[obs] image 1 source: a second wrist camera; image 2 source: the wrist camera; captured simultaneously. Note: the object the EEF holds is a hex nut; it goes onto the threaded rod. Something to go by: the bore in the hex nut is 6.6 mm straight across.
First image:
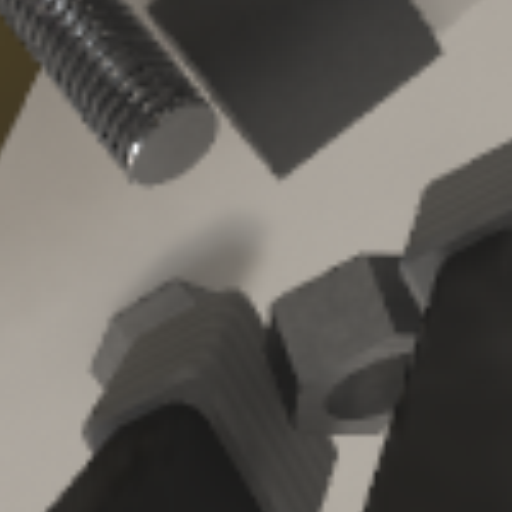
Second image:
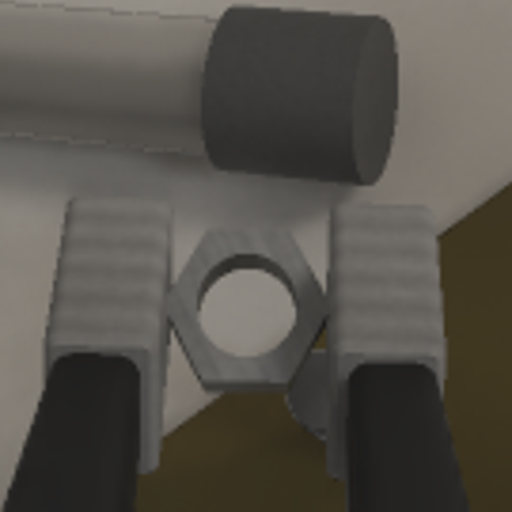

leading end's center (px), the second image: [247, 318]
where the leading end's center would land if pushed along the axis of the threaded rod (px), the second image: [298, 358]
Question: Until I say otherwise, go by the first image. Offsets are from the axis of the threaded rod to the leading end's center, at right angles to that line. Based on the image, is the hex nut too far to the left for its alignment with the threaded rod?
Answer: No
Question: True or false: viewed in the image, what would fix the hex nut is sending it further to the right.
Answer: False
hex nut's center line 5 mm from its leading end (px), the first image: [385, 384]
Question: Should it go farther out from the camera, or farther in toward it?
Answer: Farther in toward the camera, 2.0 mm.
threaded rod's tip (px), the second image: [323, 389]
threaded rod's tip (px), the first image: [174, 148]
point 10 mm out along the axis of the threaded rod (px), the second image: [285, 360]
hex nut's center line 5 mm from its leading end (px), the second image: [247, 304]
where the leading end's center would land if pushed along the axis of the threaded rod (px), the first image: [219, 136]
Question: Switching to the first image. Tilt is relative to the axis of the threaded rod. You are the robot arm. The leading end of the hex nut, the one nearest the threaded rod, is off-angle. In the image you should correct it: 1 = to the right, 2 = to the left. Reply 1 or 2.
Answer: 2
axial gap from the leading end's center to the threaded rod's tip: 12.8 mm
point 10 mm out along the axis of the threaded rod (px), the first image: [278, 277]
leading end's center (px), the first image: [353, 302]
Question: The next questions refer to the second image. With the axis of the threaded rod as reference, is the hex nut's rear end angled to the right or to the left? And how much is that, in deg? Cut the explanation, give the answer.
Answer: 16° right
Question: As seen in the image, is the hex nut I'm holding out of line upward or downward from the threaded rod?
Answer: upward
